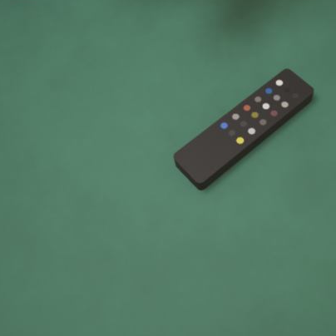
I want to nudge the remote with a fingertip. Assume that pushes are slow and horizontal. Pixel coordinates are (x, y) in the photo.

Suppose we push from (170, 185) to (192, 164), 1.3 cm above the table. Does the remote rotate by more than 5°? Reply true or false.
false
